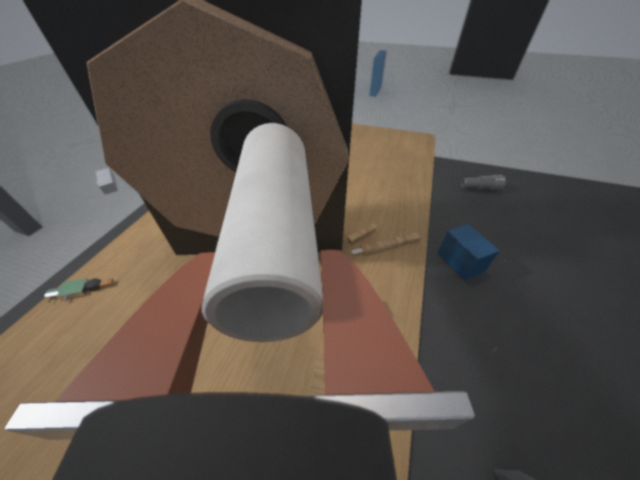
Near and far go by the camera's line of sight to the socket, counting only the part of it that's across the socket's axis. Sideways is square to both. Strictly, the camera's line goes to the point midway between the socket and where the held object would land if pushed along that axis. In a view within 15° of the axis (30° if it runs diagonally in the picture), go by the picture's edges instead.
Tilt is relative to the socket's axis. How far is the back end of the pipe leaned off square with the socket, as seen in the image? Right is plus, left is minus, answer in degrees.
3°
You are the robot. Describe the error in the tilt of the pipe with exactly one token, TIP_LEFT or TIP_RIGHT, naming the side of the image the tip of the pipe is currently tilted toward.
TIP_LEFT
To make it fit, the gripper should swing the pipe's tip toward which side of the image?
Right
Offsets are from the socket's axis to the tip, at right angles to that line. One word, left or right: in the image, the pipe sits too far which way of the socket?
right
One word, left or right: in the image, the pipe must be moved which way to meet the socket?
left
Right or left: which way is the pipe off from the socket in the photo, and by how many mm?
Right, 16 mm
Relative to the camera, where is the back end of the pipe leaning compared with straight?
Toward the camera
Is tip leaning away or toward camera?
away
